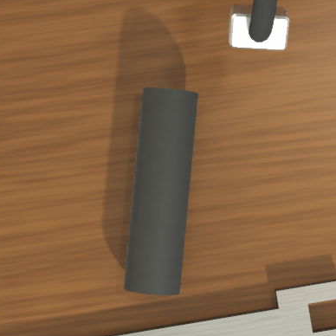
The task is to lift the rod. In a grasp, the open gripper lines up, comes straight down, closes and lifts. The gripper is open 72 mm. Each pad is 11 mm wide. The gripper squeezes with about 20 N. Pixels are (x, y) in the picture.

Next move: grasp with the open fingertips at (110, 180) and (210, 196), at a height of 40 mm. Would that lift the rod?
No
